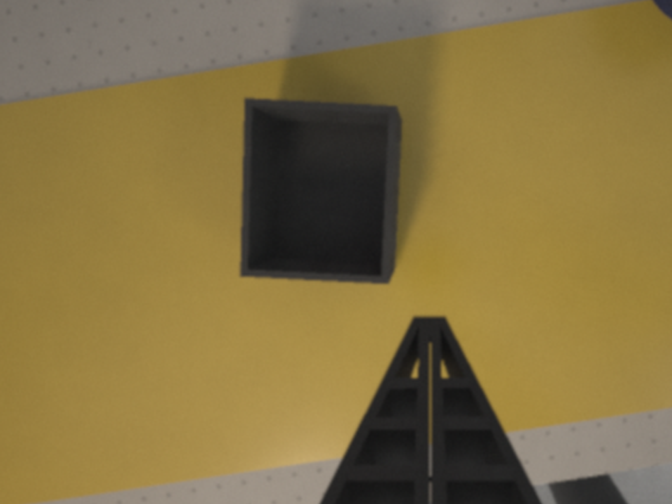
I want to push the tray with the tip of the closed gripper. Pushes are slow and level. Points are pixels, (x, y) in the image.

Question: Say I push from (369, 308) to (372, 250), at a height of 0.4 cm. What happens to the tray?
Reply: It slides, and turns counterclockwise by about 10° (seen from above).
